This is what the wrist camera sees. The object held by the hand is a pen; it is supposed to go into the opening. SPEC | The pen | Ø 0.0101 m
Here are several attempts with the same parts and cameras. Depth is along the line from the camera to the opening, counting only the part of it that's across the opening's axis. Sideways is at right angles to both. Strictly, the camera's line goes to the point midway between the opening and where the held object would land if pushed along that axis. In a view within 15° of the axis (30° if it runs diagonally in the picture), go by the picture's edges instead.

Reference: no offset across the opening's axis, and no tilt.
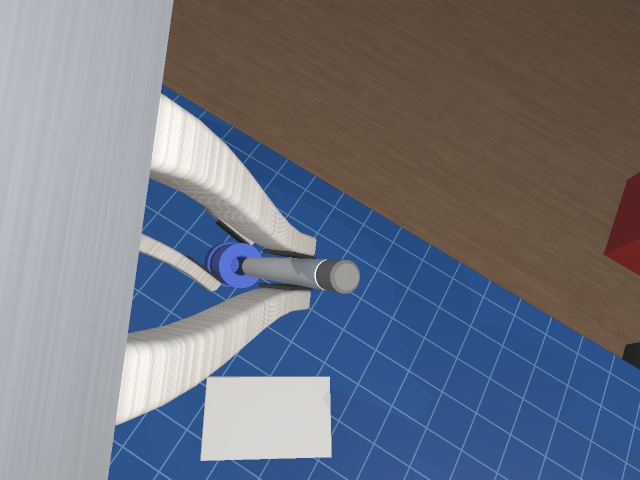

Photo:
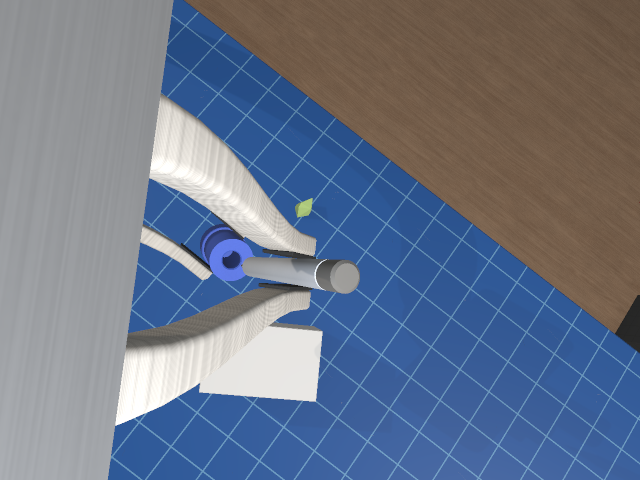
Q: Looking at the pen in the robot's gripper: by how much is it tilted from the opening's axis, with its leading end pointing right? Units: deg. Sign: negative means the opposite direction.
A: -5
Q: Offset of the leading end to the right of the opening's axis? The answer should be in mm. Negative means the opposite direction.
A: 3.9
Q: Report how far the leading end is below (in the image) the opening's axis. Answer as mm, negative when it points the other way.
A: 0.7
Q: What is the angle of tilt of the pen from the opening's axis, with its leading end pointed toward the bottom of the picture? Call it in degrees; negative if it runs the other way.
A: 14
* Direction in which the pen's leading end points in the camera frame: [-0.41, 0.02, 0.91]

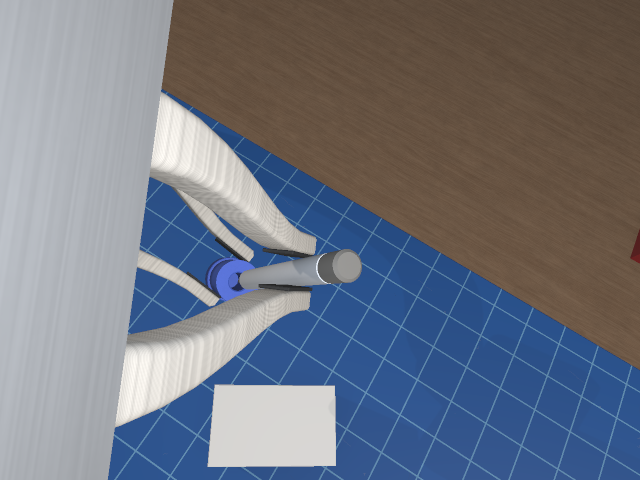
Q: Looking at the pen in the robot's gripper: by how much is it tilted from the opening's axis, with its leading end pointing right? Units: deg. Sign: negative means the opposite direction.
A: -4
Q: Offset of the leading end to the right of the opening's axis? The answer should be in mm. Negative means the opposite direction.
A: -2.0
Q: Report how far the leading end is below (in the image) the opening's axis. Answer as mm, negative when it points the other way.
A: -0.9
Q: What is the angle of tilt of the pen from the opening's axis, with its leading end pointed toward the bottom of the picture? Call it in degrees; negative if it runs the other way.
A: 5
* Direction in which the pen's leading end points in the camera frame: [-0.43, 0.12, 0.90]

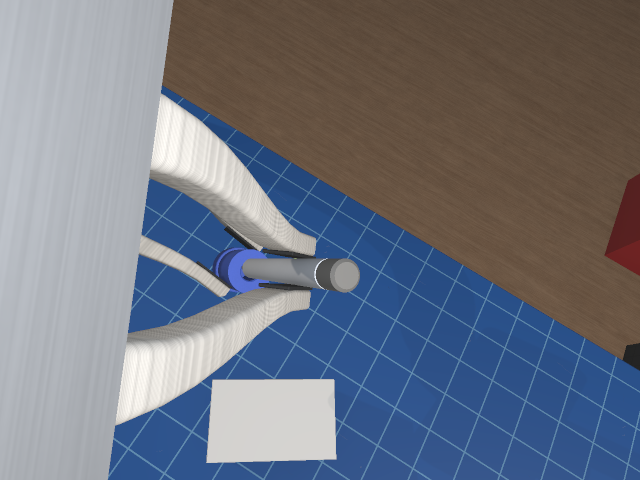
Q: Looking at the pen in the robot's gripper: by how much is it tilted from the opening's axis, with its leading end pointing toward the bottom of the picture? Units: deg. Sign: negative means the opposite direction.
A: 1
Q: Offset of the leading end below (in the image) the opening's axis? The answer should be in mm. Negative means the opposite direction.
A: -1.7
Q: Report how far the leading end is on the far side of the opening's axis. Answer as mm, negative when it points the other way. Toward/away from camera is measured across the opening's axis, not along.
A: -5.5
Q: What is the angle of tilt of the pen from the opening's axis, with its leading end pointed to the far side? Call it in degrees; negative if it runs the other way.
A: 0
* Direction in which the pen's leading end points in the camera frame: [-0.41, 0.03, 0.91]

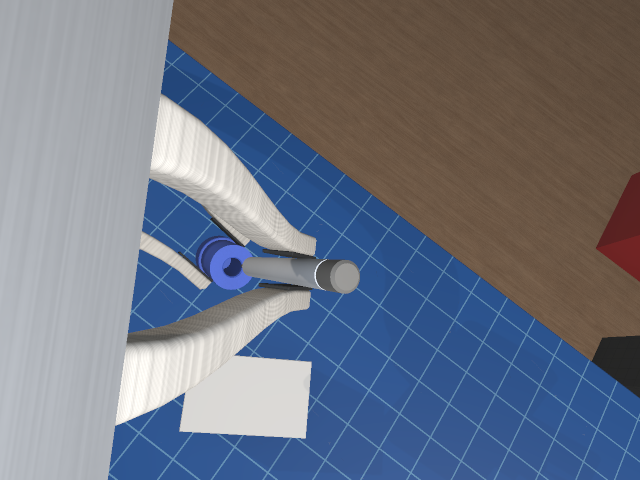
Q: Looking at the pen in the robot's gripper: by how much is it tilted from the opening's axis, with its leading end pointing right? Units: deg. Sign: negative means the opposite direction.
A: 0
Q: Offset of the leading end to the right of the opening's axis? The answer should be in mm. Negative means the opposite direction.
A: 4.9
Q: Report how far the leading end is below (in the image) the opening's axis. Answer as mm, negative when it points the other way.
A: -0.8
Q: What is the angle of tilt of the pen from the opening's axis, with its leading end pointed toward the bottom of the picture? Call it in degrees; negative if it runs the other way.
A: 7
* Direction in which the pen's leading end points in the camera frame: [-0.41, 0.02, 0.91]

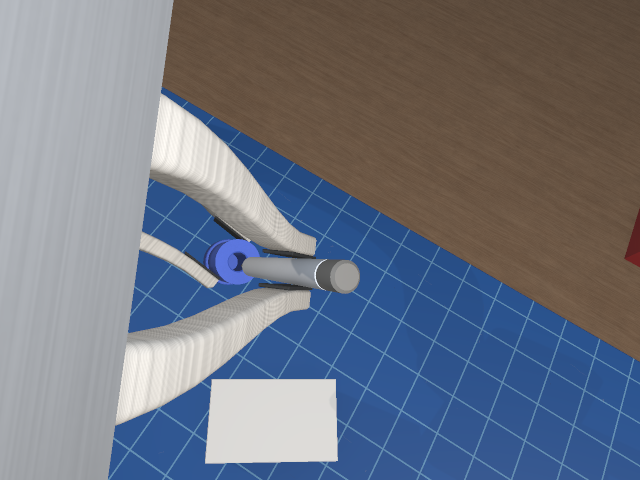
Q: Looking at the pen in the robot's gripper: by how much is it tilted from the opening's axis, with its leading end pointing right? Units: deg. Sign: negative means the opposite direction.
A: -2
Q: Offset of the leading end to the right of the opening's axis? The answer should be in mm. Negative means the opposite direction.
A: 2.0
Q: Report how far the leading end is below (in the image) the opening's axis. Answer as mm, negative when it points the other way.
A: 2.2
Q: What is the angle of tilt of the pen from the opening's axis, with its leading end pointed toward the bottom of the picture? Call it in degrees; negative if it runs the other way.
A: -1
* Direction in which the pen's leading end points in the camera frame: [-0.41, 0.02, 0.91]

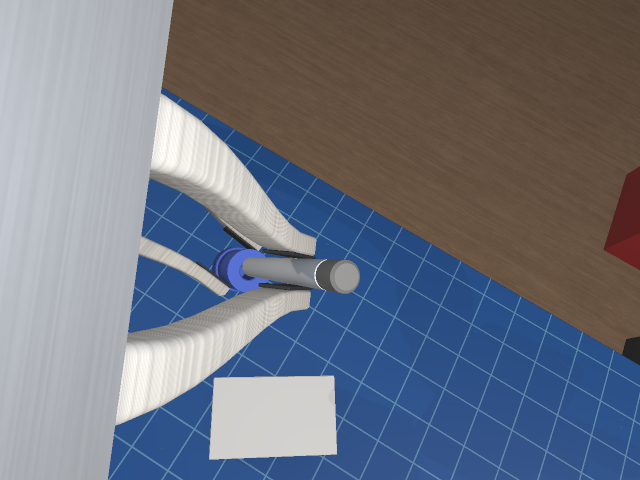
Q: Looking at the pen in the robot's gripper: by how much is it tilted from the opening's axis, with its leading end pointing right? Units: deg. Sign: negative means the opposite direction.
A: 0
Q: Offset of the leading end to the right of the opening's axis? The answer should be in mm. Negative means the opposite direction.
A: -5.9
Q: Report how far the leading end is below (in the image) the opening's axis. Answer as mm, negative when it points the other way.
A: -3.3
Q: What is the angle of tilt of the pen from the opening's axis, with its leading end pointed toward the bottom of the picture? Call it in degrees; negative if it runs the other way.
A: 0
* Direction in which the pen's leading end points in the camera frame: [-0.41, 0.02, 0.91]

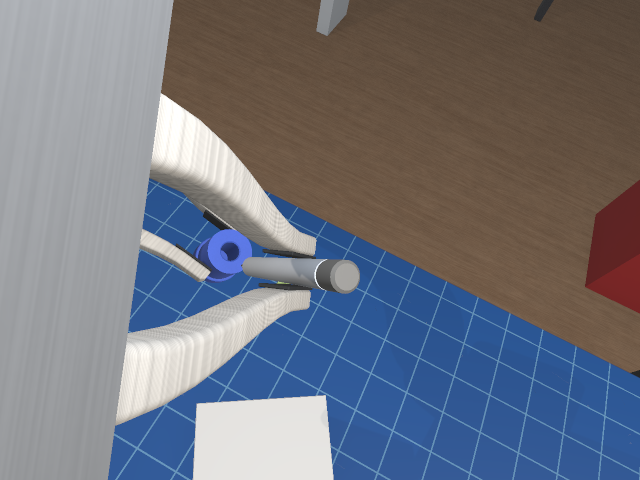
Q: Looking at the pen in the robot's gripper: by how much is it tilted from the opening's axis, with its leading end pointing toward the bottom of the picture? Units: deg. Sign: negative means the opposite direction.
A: -7
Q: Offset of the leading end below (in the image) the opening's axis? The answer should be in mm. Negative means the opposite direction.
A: 10.1
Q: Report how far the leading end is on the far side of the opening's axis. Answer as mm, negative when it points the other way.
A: 1.1
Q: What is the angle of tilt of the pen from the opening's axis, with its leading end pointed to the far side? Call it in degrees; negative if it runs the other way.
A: 6
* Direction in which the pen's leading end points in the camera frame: [-0.41, 0.02, 0.91]
